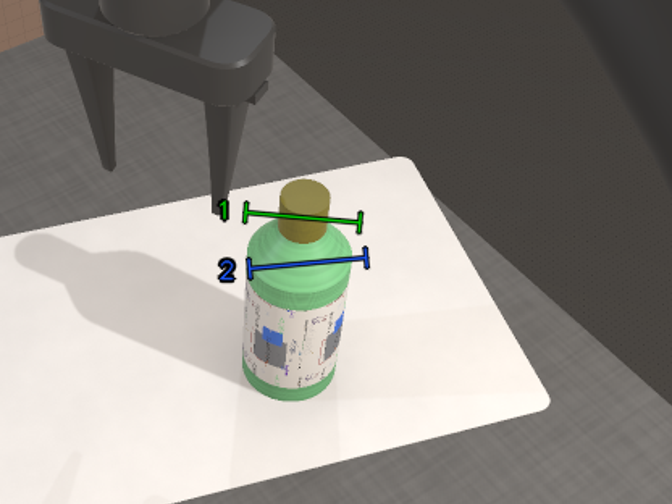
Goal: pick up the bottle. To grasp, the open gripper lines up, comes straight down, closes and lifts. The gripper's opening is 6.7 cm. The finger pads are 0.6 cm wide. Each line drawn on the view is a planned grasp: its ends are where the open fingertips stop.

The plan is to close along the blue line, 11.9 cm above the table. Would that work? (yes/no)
no
